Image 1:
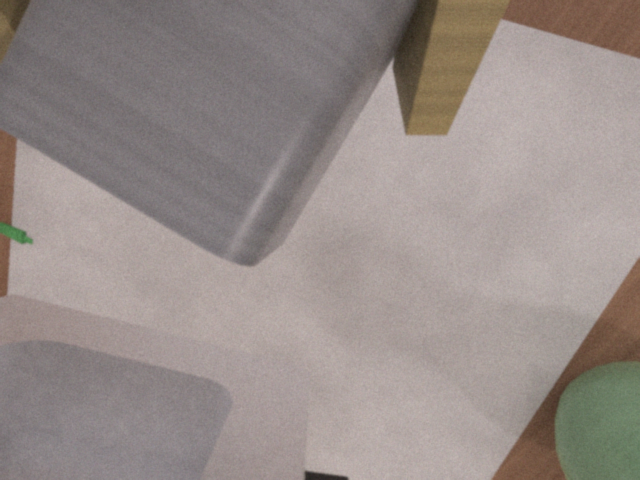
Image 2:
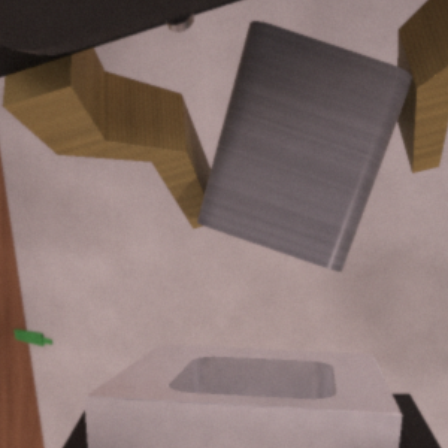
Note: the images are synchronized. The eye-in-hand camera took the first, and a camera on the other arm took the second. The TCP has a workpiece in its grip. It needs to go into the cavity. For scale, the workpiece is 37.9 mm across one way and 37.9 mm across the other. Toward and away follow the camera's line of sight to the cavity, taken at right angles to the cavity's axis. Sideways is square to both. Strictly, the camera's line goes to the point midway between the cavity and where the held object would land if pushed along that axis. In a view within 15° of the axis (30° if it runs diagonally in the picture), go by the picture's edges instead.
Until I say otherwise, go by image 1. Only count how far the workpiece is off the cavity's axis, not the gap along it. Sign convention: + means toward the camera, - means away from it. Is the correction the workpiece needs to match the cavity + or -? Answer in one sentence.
The correction is +.

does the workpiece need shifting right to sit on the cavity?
no

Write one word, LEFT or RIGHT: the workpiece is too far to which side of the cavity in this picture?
RIGHT

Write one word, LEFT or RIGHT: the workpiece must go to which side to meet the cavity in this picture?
LEFT

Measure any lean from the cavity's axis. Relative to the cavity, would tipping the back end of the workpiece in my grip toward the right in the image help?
No

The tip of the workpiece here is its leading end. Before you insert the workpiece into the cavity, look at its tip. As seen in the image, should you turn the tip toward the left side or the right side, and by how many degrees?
The right side, 14 degrees

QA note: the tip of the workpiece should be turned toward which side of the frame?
Right

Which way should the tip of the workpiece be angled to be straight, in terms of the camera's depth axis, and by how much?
Toward the camera, 8°
